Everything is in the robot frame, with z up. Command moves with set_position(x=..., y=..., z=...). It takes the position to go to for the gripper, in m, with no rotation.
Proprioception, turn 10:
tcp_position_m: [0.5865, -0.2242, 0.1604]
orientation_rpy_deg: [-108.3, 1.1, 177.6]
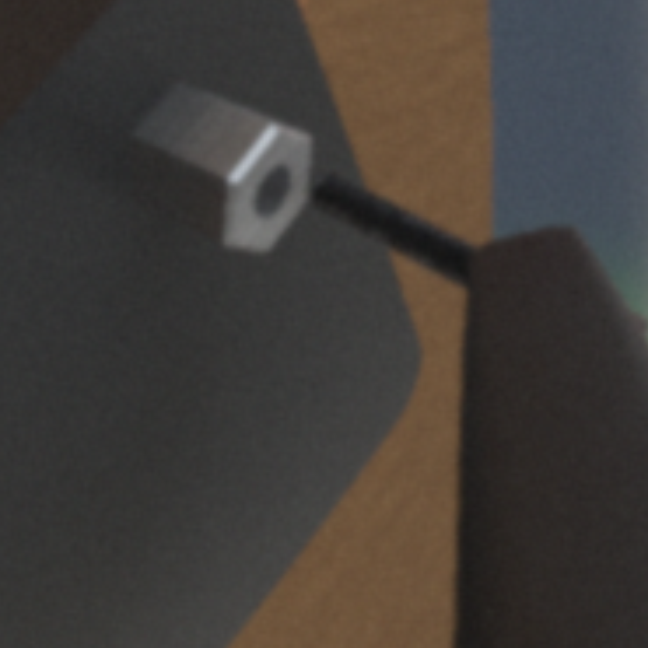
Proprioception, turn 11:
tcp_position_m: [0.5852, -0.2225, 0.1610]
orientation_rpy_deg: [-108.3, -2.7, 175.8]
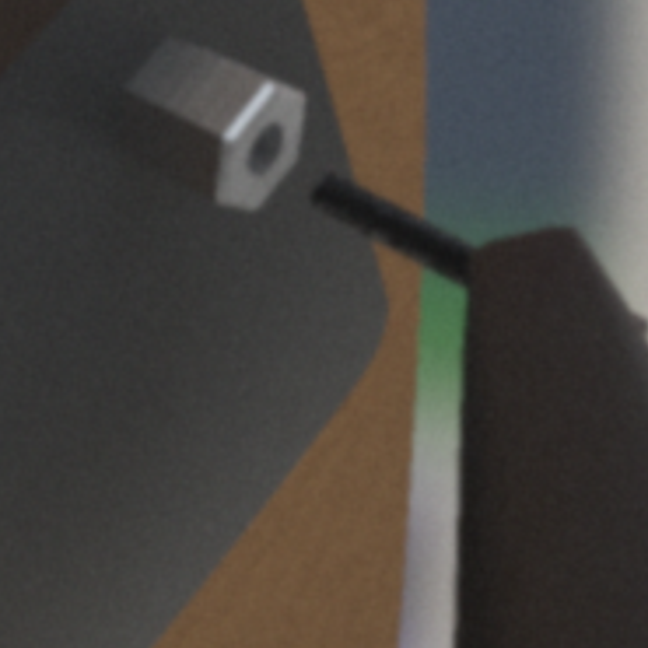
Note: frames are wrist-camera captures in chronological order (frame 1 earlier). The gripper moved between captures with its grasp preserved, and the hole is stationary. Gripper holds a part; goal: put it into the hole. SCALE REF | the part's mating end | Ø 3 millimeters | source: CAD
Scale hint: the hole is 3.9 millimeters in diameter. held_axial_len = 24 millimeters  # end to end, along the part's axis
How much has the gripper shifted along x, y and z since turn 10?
[-0.0013, 0.0017, 0.0006]

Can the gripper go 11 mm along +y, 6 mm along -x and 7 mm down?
set_position(x=0.5792, y=-0.2115, z=0.1540)
